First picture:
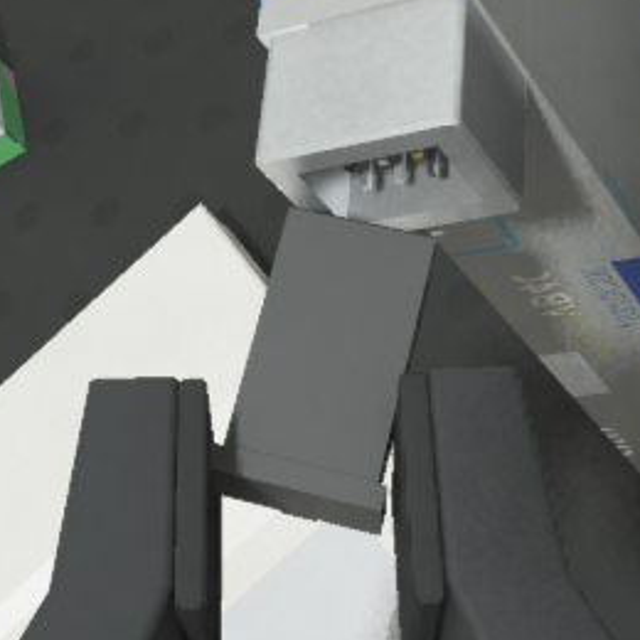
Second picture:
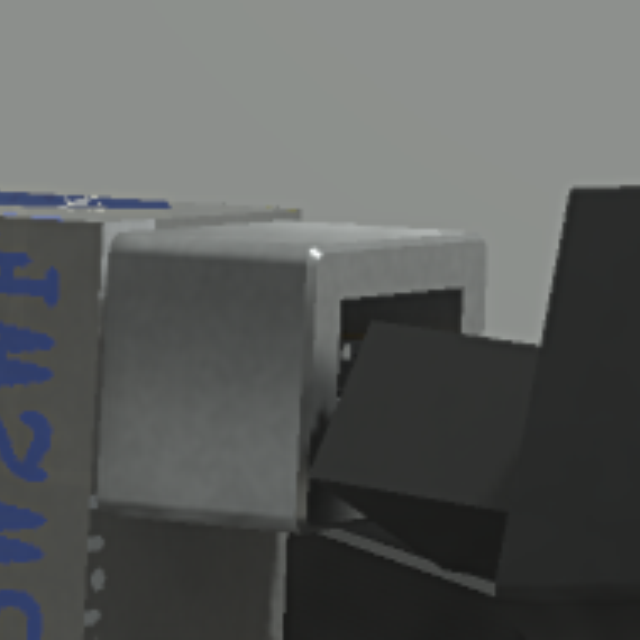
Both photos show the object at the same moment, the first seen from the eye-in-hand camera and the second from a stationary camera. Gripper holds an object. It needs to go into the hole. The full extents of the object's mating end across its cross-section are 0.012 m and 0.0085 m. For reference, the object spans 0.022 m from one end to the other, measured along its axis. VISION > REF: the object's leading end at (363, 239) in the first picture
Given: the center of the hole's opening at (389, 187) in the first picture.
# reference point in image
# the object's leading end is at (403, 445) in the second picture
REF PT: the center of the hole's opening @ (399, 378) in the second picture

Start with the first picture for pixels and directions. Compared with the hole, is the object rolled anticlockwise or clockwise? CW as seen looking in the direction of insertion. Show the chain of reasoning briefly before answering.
Across its tip, its midline runs from (292, 224) to (434, 255)
Matched to the hole, that would run from (301, 238) to (428, 241)
So it's rolled about 27° clockwise
Answer: clockwise

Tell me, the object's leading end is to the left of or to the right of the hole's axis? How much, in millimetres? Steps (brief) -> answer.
Tip at (363, 239), hole at (389, 187)
Gap along the axis ≈ 2.6 mm
Pushed straight in, it lands at (365, 212)
Its miss has a component of 22.4 px to the left
Scale that way ≈ 12.24 px/mm
Offset = 22.4 / 12.24 = 1.8 mm
Answer: left, 1.8 mm

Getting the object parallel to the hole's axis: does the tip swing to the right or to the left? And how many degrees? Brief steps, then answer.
Tip at (363, 239)
20 mm back along its center line: (303, 472)
If it were straight, that would be at (344, 469)
The difference has a component of 41.6 px to the left
At about 13.05 px/mm, that's 41.6 / 13.05 = 3.2 mm
Its rear end leans asin(3.2 / 20) = 9° that way, so its tip points to the right
Answer: left, 9°

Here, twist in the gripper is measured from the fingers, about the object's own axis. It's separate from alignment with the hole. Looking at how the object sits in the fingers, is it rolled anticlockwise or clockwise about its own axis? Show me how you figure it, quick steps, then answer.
Across its tip, its midline runs from (292, 224) to (434, 255)
Square in the fingers, that would run from (292, 223) to (434, 256)
So it's rolled about 2° anticlockwise
Answer: anticlockwise

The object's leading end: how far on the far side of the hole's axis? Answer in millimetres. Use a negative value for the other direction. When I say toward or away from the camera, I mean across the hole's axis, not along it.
+4.3

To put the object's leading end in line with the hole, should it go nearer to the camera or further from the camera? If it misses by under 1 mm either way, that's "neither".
nearer

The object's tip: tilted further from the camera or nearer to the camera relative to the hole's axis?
nearer

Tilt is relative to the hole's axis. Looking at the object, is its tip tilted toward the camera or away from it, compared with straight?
toward
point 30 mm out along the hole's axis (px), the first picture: (363, 548)
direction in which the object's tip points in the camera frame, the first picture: [0.26, -0.89, 0.37]
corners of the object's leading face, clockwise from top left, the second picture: (367, 319), (499, 416), (439, 569), (303, 476)
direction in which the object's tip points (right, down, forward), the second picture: [-0.80, 0.01, 0.60]
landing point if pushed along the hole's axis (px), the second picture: (360, 442)

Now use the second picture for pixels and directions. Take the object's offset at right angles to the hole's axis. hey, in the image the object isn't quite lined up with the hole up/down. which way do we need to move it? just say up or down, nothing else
up

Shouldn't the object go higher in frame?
Yes

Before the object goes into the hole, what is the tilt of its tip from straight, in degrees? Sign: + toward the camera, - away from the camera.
-11°

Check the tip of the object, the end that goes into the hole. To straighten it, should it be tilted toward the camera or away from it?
Toward the camera
